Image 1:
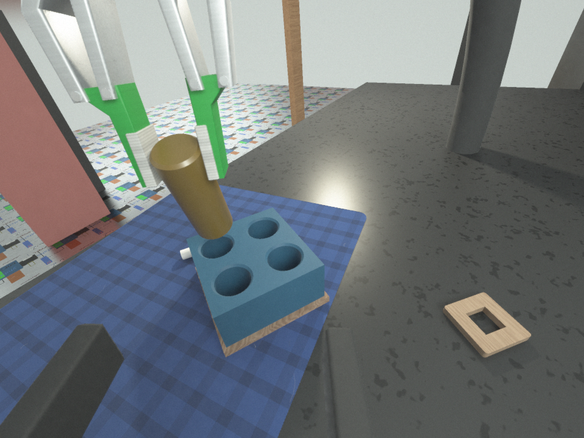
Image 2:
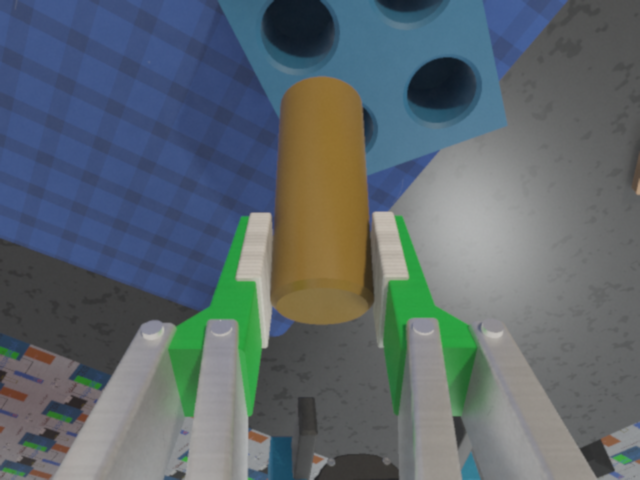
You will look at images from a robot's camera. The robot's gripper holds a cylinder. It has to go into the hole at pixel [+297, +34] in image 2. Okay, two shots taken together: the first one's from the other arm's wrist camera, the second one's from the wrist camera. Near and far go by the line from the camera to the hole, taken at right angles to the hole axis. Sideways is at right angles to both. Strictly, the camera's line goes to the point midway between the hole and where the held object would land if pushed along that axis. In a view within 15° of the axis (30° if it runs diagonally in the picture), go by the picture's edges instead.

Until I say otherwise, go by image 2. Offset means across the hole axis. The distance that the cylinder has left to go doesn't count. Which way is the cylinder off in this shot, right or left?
It's off to the right.

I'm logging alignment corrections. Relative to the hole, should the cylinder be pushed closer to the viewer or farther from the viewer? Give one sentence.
It should be pushed closer to the viewer.

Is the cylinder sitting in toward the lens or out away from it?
out

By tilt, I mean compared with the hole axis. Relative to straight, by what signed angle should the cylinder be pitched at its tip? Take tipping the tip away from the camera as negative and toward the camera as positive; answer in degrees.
-19°

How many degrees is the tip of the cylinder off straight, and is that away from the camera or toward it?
19°, toward the camera

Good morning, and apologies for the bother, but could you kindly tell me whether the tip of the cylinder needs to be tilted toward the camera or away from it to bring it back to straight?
Away
